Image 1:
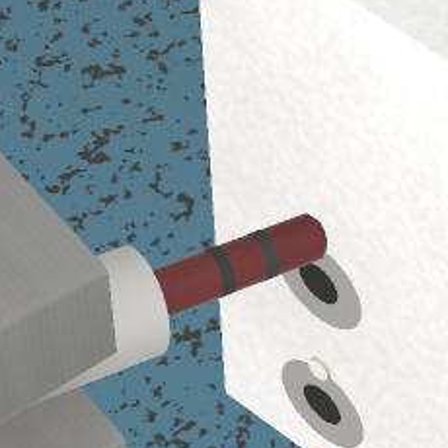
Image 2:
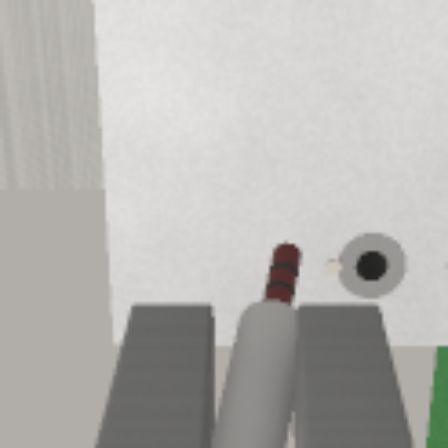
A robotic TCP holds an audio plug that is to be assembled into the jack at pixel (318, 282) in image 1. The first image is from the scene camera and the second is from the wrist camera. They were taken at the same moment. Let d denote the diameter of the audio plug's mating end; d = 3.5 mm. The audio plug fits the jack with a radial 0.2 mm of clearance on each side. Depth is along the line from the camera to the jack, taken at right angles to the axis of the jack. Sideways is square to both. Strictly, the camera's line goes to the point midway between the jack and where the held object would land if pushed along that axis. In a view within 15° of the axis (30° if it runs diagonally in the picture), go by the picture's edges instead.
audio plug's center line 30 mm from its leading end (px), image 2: (252, 424)
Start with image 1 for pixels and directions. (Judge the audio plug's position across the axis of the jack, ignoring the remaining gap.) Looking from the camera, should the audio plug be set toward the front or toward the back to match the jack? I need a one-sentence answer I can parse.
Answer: It should be set toward the back.
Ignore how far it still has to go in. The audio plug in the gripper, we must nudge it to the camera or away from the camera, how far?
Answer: Away from the camera, 10.7 mm.
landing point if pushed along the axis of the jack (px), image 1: (345, 210)
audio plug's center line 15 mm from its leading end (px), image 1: (129, 305)
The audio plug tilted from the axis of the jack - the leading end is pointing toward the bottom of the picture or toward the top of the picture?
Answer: down
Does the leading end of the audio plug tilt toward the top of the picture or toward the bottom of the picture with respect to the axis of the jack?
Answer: down
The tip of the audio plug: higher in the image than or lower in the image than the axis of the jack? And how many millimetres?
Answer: higher, 2.7 mm
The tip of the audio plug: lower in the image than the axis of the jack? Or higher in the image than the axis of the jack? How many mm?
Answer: higher, 2.7 mm
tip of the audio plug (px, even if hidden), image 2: (287, 252)
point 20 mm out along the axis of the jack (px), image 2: (385, 331)
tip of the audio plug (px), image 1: (318, 234)
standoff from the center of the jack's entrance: 2.9 mm
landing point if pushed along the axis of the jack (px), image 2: (287, 243)
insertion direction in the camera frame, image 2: [0.03, -0.54, 0.84]
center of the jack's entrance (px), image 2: (371, 266)
